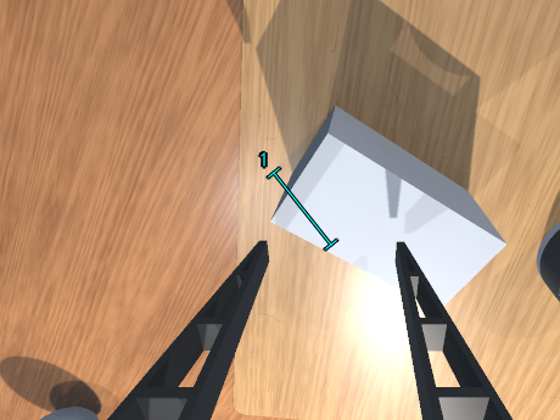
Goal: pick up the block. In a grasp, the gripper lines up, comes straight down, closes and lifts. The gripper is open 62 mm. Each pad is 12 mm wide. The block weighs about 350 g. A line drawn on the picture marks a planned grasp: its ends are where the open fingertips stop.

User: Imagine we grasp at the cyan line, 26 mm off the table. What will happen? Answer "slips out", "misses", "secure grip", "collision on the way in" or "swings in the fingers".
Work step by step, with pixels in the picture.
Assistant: Open fingertips: [273, 172] and [330, 244]
Way in: clear.
The fingers overlap it by 34 mm from their tips.
They meet a corner or a slope.
That's too steep for friction to hold.
Answer: slips out
